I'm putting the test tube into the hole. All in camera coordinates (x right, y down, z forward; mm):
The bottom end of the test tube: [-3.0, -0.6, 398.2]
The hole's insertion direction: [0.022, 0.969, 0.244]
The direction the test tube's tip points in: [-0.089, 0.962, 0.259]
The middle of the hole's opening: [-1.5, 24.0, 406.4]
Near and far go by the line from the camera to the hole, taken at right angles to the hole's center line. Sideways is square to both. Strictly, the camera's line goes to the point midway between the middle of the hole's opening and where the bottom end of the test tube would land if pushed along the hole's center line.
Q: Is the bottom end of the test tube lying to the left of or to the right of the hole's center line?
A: Left

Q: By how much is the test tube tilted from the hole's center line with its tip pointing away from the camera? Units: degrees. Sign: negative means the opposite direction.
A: +1

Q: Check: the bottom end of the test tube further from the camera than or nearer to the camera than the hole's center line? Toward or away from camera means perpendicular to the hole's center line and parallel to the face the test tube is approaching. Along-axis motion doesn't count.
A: Nearer

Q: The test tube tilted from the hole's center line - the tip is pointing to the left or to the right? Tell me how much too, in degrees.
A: Left, 6°
